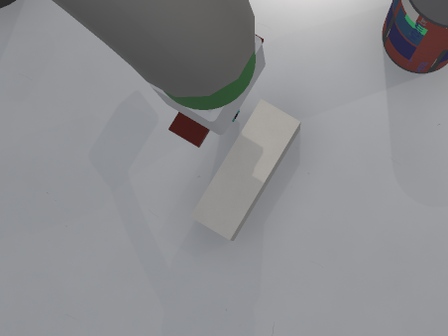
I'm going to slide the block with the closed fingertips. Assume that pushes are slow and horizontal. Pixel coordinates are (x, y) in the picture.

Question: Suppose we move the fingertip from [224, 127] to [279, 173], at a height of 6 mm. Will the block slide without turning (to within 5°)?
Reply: No.
